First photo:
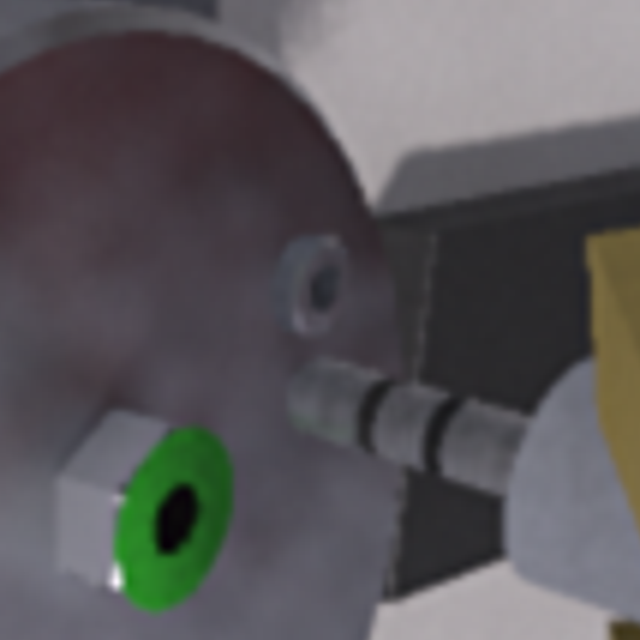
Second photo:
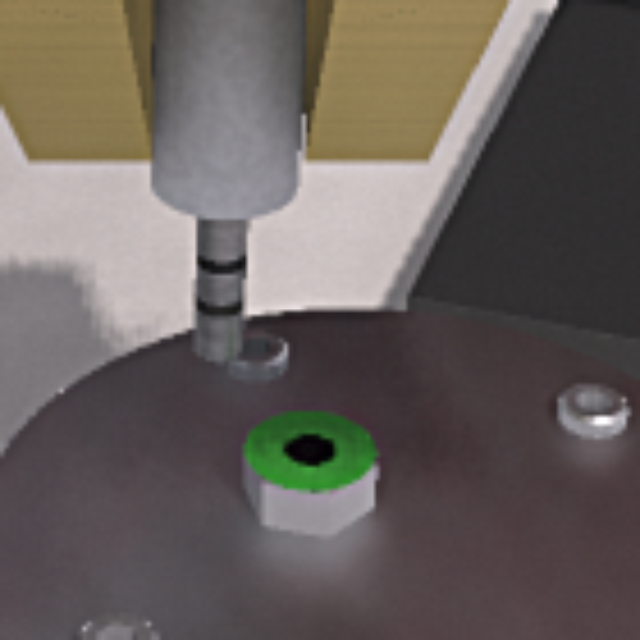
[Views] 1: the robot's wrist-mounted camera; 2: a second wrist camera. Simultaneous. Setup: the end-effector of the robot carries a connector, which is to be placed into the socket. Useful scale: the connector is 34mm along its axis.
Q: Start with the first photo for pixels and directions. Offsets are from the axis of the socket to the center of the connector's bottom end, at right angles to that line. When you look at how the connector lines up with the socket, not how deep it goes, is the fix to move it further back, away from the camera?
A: Yes

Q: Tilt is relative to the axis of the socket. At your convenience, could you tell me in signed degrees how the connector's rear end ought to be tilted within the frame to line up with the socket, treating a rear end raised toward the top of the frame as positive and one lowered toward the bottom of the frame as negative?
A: +2.1°

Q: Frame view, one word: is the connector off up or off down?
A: up

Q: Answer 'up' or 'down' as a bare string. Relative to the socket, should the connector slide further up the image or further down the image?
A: down
